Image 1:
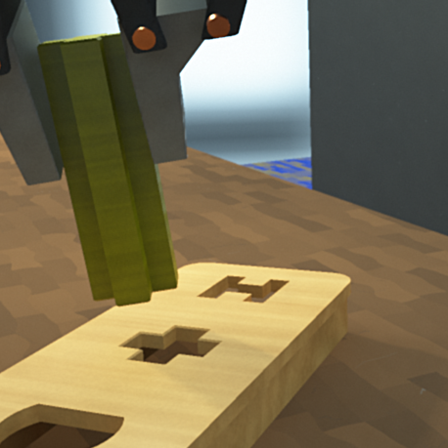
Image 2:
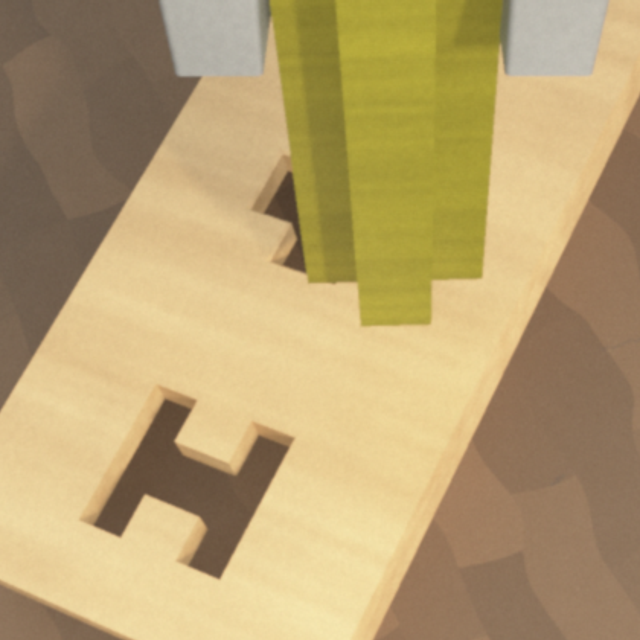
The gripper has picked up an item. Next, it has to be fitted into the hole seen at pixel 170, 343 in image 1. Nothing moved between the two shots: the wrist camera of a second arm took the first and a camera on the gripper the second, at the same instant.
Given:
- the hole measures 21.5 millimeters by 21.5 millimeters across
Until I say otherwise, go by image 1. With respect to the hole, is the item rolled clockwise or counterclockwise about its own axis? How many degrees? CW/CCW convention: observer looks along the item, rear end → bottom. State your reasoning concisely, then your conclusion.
Across its bottom, its midline runs from (98, 296) to (176, 283)
Matched to the hole, that would run from (104, 289) to (171, 290)
So it's rolled about 27° counterclockwise
=> counterclockwise, 27 deg
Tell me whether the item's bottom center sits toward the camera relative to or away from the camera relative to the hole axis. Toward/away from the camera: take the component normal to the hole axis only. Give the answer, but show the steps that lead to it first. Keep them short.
Image 1: bottom at (137, 290), hole at (170, 343)
Image 2: bottom at (394, 255), hole at (338, 203)
Let g be the gap along the axis, d the offset away from image 1's camera, and s the offset to the right in image 1
s ≈ -6.7 mm
In image 1 it looks 14.0 mm out along the axis: 0.93 g + 0.37 d + 0.01 s = 14.0
In image 2 it looks -7.4 mm out along the axis: 0.61 g - 0.79 d + 0.09 s = -7.4
Solving: g = 9.0 mm, d = 15.5 mm
=> away
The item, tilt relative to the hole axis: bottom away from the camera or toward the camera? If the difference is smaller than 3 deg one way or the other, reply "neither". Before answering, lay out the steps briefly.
If it were straight, the item would be seen about 72° from end-on
It's seen about 70° from end-on
Its rear end leans 72 - 70 = 2° toward the camera, so its bottom points away from the camera
=> neither
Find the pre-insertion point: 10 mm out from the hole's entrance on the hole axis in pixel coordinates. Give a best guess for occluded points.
(167, 303)
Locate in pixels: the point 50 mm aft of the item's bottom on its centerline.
(96, 89)
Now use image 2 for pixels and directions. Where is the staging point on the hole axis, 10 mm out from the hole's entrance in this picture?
(324, 153)
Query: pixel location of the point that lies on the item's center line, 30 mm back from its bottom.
(388, 64)
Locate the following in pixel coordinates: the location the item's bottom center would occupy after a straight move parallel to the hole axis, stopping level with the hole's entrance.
(403, 296)
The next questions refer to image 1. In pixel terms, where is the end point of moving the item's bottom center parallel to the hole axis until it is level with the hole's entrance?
(140, 323)
